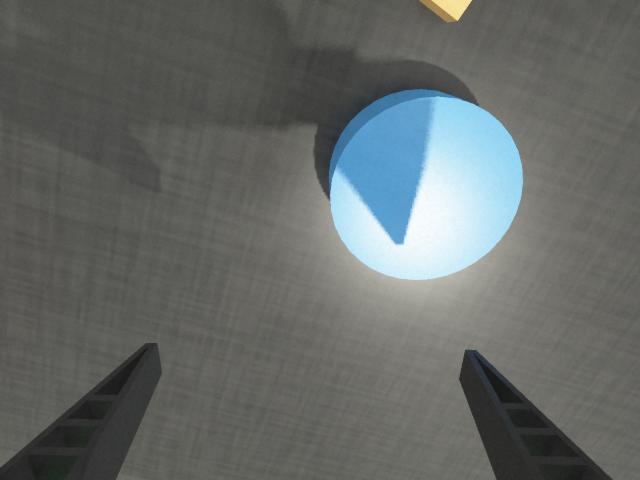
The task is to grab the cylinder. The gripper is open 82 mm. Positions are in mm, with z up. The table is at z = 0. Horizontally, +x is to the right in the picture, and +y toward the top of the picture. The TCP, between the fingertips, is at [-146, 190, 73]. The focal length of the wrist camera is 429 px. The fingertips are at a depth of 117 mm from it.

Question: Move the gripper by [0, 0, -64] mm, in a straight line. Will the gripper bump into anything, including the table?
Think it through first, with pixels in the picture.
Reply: Path of the gripper's tip: [311, 361] to [314, 255]
Height above the table: 73 mm to 9 mm
After 49 mm, a finger hits the cylinder at [422, 279].
Answer: Yes.

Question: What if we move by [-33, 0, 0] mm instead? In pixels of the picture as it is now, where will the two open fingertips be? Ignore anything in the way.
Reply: [38, 358] and [341, 364]

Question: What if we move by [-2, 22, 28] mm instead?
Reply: [80, 362] and [510, 371]

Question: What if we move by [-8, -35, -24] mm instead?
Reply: [173, 393] and [404, 397]

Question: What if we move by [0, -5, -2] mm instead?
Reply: [165, 367] and [456, 374]

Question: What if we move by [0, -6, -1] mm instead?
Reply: [164, 373] and [457, 379]

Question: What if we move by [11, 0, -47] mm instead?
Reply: [231, 273] and [452, 278]
